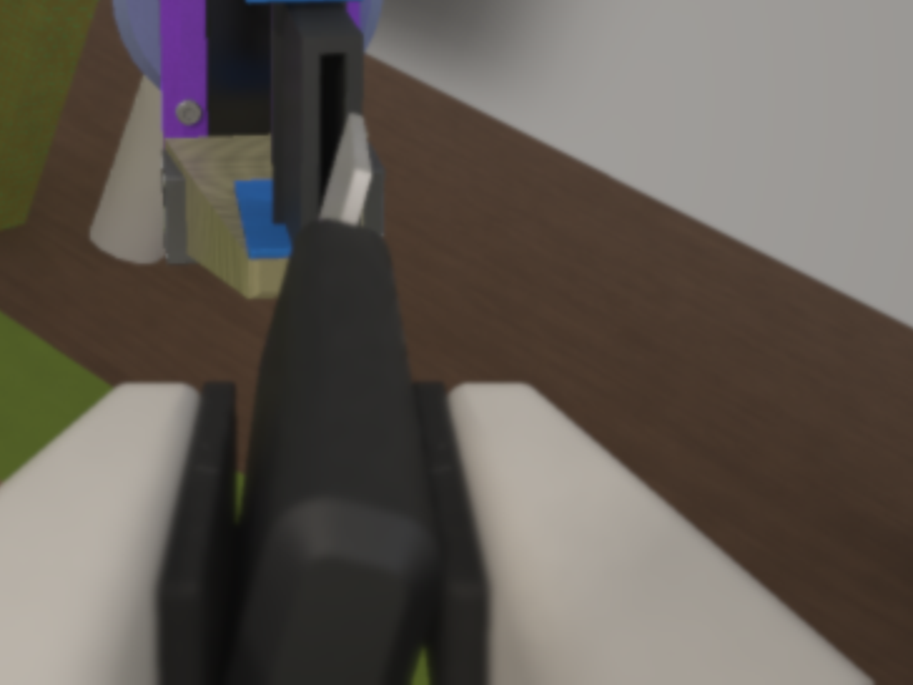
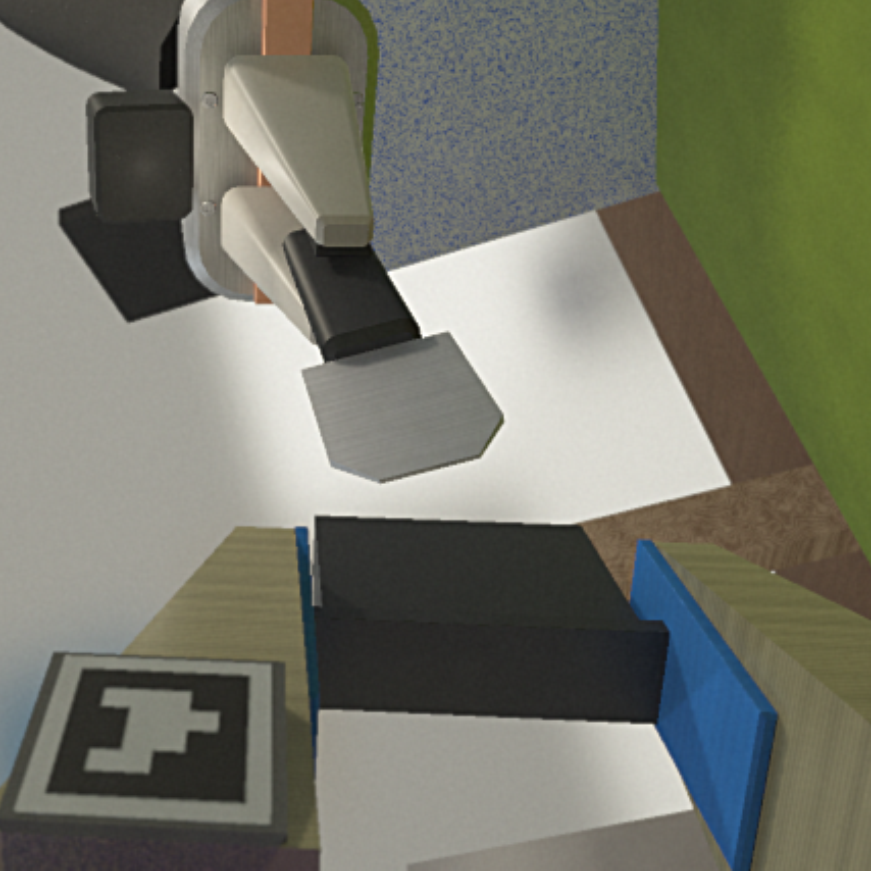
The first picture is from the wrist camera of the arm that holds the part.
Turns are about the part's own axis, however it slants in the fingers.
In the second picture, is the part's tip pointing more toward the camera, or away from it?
Toward

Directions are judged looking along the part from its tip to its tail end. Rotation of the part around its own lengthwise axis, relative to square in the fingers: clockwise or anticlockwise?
Anticlockwise

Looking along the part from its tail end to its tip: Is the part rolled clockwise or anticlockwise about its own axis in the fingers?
Clockwise

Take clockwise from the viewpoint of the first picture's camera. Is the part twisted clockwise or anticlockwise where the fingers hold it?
Clockwise
